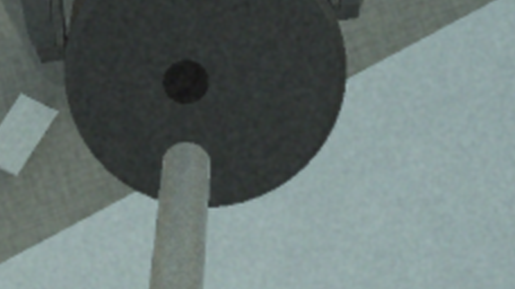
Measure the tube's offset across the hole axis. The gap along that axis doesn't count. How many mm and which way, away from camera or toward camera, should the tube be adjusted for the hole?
2 mm toward the camera.
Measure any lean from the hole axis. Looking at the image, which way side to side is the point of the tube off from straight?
Right
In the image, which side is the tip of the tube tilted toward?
Right
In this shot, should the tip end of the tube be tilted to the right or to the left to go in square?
It should be tilted to the left.
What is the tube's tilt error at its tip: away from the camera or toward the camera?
The tip is off by 7° toward the camera.
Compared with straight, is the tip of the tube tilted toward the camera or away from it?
The tip is tilted 7° toward the camera.
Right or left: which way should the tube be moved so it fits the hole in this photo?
right
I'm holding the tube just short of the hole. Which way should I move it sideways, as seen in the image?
Right.
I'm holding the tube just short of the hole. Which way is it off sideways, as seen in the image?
Left.
